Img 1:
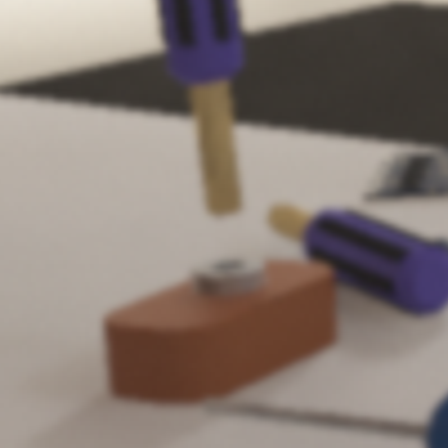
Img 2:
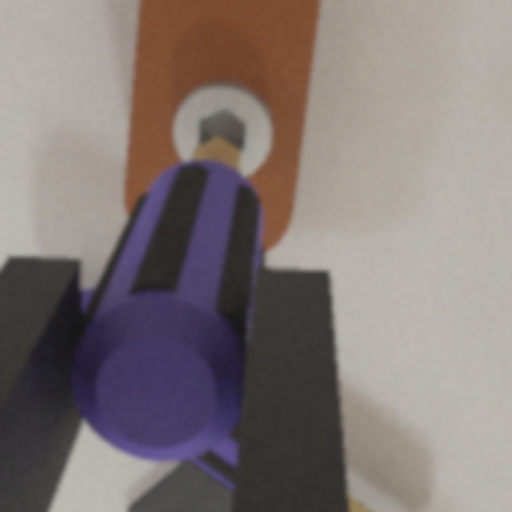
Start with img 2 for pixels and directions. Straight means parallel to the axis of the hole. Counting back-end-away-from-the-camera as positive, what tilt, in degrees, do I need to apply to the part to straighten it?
3 degrees
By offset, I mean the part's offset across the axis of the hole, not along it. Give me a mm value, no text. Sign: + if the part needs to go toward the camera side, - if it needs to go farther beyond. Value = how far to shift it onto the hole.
1
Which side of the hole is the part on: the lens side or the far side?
the far side
